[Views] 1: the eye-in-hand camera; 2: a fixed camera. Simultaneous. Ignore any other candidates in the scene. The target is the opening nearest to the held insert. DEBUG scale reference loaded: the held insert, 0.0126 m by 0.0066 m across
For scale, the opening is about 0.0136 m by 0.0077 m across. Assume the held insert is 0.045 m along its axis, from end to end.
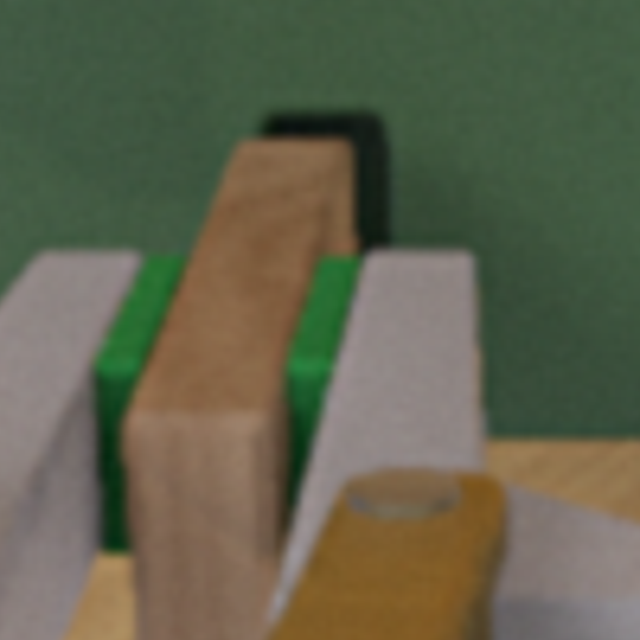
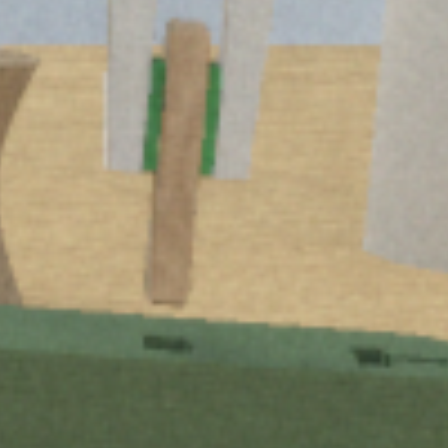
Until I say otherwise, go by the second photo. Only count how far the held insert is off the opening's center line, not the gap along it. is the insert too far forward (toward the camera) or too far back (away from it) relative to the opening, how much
too far back, 0.9 mm
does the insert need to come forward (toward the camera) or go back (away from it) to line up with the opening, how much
forward, 0.9 mm
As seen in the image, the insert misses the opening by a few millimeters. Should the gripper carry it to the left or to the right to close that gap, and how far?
To the right, 1.1 mm
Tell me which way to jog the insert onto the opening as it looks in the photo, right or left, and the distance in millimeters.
Right, 1.1 millimeters
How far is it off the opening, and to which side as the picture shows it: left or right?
1.1 mm to the left
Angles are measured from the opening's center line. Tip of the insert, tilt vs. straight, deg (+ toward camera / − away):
-2°
